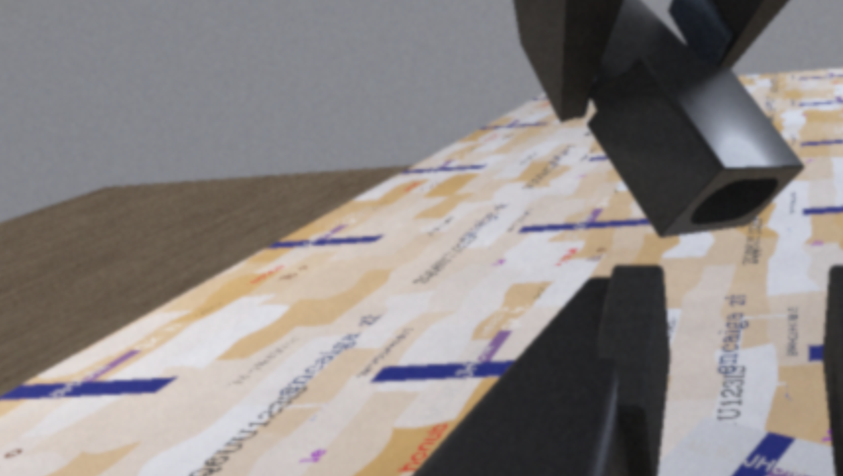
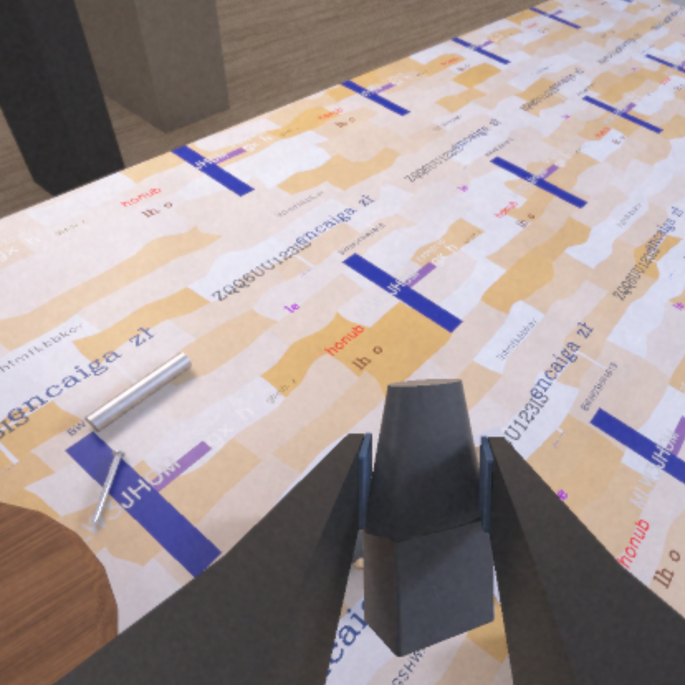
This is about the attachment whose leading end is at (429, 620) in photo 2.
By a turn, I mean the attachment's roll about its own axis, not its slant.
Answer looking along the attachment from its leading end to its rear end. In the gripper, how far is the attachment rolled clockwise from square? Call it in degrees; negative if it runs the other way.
+32

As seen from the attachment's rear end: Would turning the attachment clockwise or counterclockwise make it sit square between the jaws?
clockwise

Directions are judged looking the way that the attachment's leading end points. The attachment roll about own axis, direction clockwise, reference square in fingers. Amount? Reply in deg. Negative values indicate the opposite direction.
-32
